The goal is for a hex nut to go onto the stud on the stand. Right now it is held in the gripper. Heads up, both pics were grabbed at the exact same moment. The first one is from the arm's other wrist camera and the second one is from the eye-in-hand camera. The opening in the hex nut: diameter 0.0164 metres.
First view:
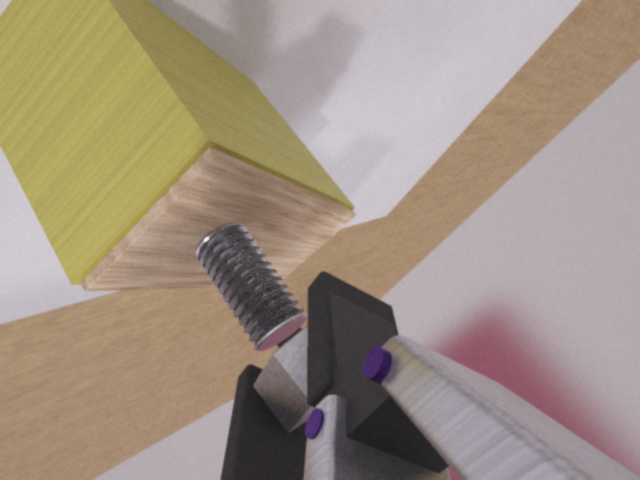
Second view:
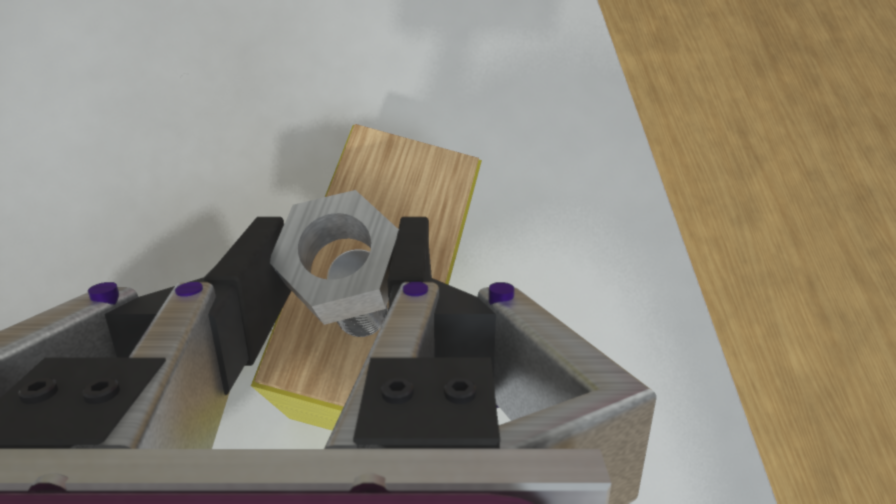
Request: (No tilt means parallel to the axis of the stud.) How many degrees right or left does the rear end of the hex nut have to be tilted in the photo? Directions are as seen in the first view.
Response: 5° left.
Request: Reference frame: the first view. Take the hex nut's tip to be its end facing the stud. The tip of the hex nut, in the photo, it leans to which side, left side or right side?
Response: left
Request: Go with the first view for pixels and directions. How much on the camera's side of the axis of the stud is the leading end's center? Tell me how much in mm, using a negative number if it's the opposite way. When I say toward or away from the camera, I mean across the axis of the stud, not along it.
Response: +1.9
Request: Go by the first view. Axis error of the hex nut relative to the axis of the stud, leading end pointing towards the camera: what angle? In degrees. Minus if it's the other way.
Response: -3
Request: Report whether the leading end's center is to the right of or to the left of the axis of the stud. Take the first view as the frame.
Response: right
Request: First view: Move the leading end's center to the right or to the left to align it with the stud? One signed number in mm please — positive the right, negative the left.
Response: -2.2
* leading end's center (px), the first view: (301, 345)
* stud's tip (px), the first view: (283, 334)
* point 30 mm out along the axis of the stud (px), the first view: (353, 440)
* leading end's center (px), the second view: (344, 268)
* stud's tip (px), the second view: (357, 276)
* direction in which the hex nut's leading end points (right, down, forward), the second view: [0.00, 0.41, 0.91]
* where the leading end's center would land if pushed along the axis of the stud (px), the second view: (345, 276)
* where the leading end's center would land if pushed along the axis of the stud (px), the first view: (289, 327)
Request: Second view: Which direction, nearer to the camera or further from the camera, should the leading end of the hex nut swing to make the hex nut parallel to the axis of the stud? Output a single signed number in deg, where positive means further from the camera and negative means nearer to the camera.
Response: +2
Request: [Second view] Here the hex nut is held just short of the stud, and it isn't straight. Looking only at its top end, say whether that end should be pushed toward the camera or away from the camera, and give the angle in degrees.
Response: Toward the camera, 2°
